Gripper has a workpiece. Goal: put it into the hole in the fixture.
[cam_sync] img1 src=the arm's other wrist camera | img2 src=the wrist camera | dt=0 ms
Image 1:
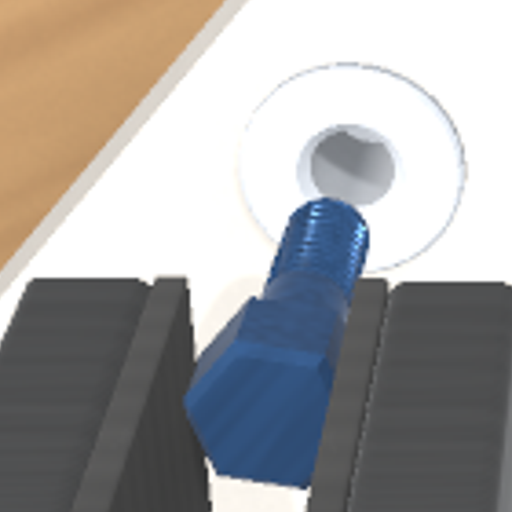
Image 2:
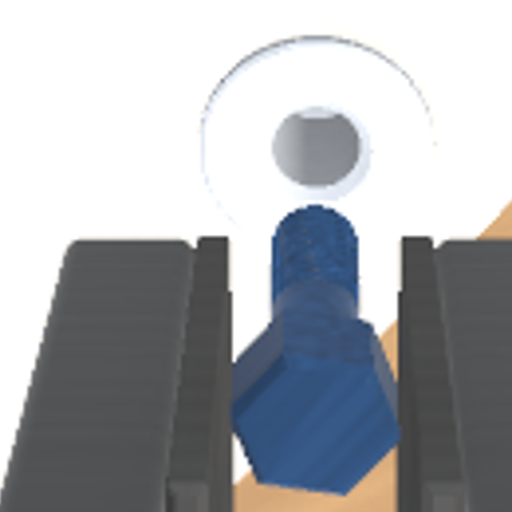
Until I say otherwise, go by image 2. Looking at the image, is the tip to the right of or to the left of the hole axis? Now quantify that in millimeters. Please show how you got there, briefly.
Tip at [314, 242], hole at [316, 152]
Gap along the axis ≈ 11.8 mm
Pushed straight in, it lands at [314, 165]
Its miss has a component of 1.4 px to the left
Scale that way ≈ 13.89 px/mm
Offset = 1.4 / 13.89 = 0.1 mm
=> Left, 0.1 mm
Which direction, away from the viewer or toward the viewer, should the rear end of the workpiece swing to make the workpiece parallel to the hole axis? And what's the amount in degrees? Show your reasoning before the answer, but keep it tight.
If it were straight, the workpiece would be seen about 28° from end-on
It's seen about 28° from end-on
Its rear end leans 28 - 28 = 0°
=> 0°
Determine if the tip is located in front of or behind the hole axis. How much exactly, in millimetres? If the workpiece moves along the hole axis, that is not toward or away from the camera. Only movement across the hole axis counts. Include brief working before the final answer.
Image 2: tip at [314, 242], hole at [316, 152]
Image 1: tip at [328, 234], hole at [350, 174]
Let g be the gap along the axis, d the offset away from image 2's camera, and s the offset to the right in image 2
s ≈ -0.1 mm
In image 2 it looks 6.0 mm out along the axis: 0.43 g + 0.9 d = 6.0
In image 1 it looks 4.4 mm out along the axis: 0.45 g - 0.85 d + 0.28 s = 4.4
Solving: g = 11.8 mm, d = 1.0 mm
=> Behind, 1.0 mm
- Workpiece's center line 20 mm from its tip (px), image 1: [280, 385]
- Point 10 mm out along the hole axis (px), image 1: [331, 235]
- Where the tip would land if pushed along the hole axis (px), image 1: [351, 161]
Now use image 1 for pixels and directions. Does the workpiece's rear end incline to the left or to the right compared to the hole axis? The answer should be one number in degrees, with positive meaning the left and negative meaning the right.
0
